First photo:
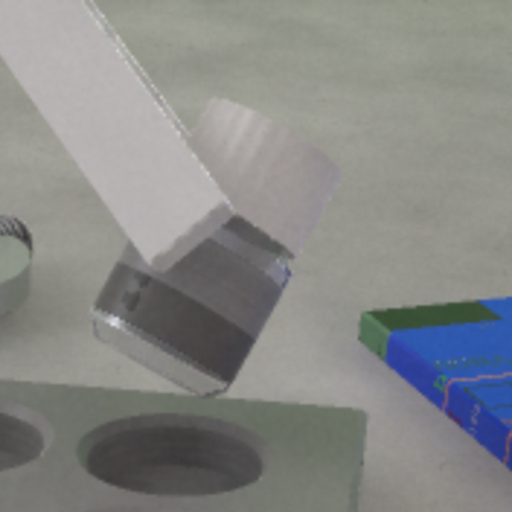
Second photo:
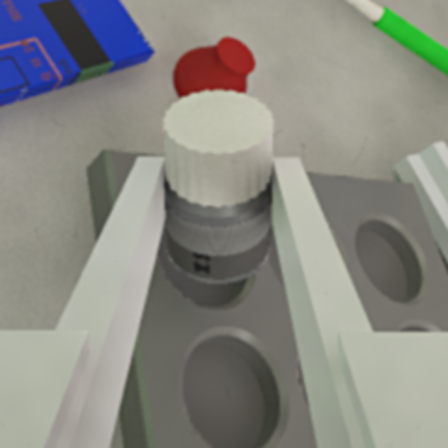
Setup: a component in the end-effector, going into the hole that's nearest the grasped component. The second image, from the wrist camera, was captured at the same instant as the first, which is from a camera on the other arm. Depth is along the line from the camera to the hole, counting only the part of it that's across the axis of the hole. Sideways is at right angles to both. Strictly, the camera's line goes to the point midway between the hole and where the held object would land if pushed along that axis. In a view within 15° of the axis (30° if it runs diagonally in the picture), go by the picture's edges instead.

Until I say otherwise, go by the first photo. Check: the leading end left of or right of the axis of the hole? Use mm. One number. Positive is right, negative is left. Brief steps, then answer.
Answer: Leading end at (150, 367), hole at (174, 453)
Gap along the axis ≈ 9.9 mm
Pushed straight in, it lands at (148, 436)
Its miss has a component of 27.4 px left
Scale that way ≈ 7.48 px/mm
Offset = 27.4 / 7.48 = 3.7 mm
Answer: -3.7

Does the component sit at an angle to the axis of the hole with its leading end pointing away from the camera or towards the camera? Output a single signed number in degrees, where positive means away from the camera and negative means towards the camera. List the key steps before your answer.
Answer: If it were straight, the component would be seen about 68° from end-on
It's seen about 92° from end-on
Its rear end leans 92 - 68 = 24° away from the camera, so its leading end points towards the camera
Answer: -24

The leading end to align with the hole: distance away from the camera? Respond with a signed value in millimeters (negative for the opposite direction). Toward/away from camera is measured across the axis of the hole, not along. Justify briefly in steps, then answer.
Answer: The first photo: leading end at (150, 367), hole at (174, 453)
The second photo: leading end at (218, 252), hole at (207, 252)
Let g be the gap along the axis, d the offset away from the first photo's camera, and s the offset to the right in the first photo
s ≈ -3.7 mm
In the first photo it looks 11.0 mm out along the axis: 0.91 g + 0.41 d = 11.0
In the second photo it looks 1.8 mm out along the axis: 0.65 g - 0.69 d + 0.31 s = 1.8
Solving: g = 9.8 mm, d = 5.0 mm
Answer: -5.0
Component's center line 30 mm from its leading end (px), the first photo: (263, 161)
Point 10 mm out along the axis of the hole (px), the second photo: (231, 233)
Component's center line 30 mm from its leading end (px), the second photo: (218, 134)
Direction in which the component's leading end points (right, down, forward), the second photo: [0.00, 0.82, 0.57]
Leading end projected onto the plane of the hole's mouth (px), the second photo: (193, 270)
